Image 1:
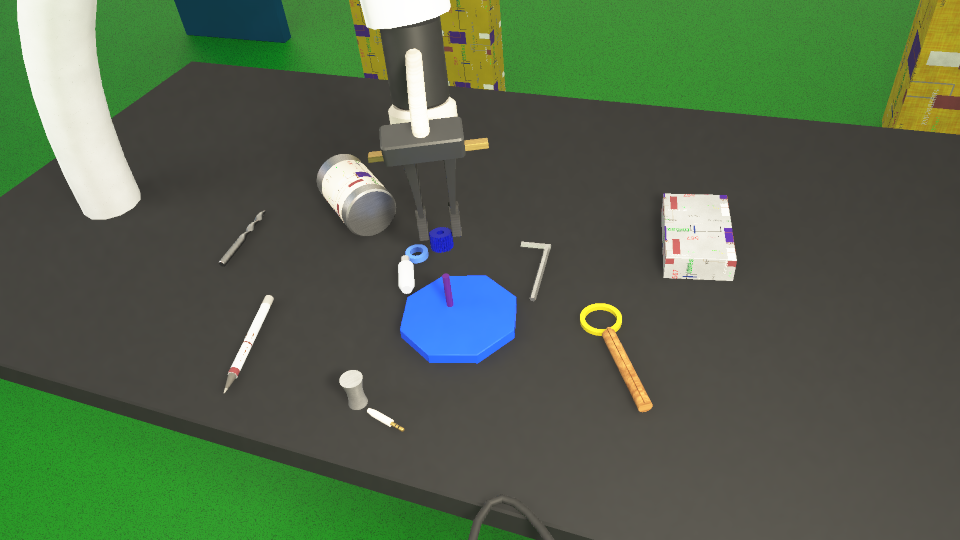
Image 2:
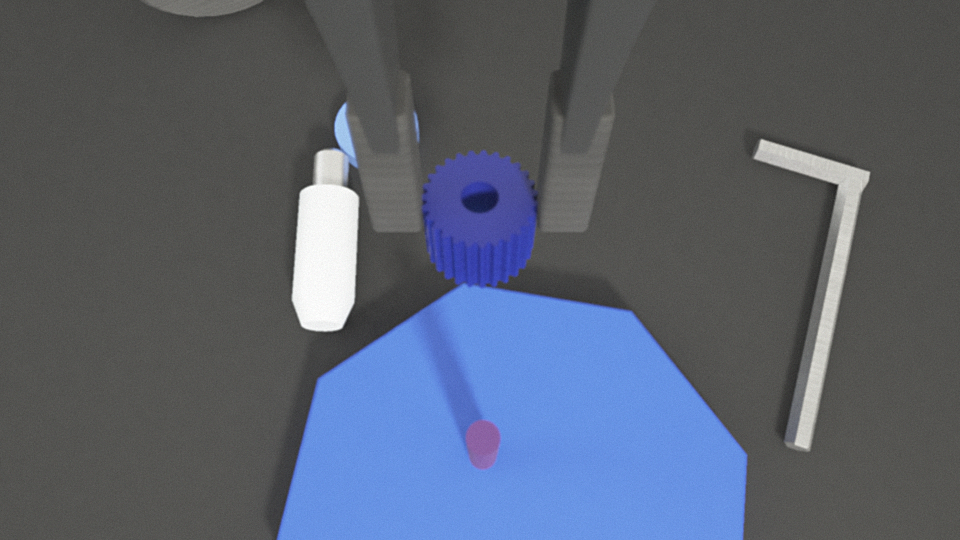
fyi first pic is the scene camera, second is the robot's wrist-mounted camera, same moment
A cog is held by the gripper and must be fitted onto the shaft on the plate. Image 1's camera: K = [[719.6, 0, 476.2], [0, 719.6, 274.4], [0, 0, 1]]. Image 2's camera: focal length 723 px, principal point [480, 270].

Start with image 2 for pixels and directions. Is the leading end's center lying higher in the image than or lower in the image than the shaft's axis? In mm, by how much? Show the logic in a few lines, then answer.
Leading end at [479, 241], shaft at [483, 437]
Gap along the axis ≈ 2.8 mm
Pushed straight on, it lands at [479, 245]
Its miss has a component of 191.3 px toward the top of the picture
Scale that way ≈ 4.7 px/mm
Offset = 191.3 / 4.7 = 40.7 mm
Answer: 40.7 mm higher

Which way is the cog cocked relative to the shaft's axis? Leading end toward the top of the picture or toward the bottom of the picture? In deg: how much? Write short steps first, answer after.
Leading end at [479, 241]
10 mm back along its center line: [479, 215]
If it were straight, that would be at [479, 222]
The difference has a component of 7.2 px toward the top of the picture
At about 4.59 px/mm, that's 7.2 / 4.59 = 1.6 mm
Its top leans asin(1.6 / 10) = 9° that way, so its leading end points toward the bottom of the picture
Answer: 9° down

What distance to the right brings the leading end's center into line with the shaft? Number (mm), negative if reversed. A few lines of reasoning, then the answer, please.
Leading end at [479, 241], shaft at [483, 437]
Gap along the axis ≈ 2.8 mm
Pushed straight on, it lands at [479, 245]
Its miss has a component of 3.4 px to the left
Scale that way ≈ 4.83 px/mm
Offset = 3.4 / 4.83 = 0.7 mm
Answer: 0.7
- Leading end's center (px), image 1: [442, 246]
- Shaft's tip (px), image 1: [445, 275]
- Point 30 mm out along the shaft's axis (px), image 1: [441, 251]
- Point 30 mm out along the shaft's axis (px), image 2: [484, 415]
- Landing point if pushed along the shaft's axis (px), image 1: [442, 249]

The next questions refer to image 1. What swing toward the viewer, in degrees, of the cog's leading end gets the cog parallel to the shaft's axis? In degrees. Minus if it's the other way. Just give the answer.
-9

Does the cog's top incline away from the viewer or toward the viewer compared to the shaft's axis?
Away
